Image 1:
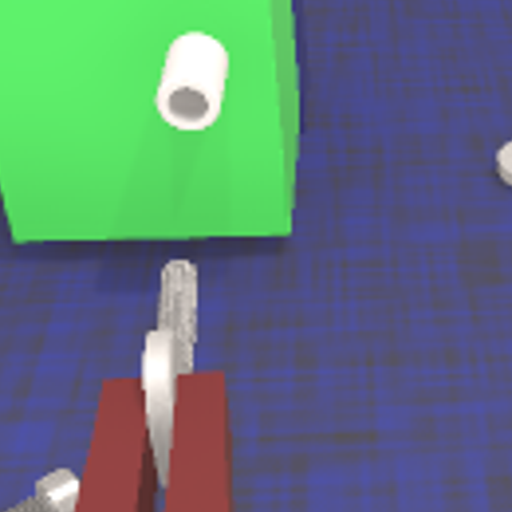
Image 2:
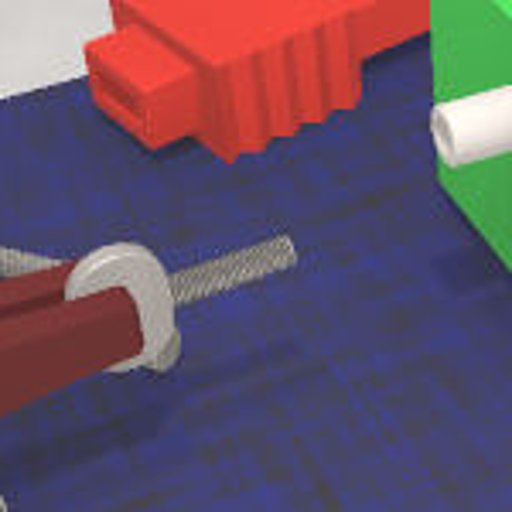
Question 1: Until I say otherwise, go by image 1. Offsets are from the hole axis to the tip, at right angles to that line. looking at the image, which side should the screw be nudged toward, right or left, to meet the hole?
left
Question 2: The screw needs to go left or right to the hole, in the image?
Left
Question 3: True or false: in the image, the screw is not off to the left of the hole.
True
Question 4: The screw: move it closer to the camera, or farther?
Closer
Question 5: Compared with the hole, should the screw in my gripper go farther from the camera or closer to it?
It should go closer to the camera.
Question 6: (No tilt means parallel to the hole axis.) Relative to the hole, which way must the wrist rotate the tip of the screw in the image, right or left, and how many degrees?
Right, 4 degrees
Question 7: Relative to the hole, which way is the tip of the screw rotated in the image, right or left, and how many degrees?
Left, 4 degrees
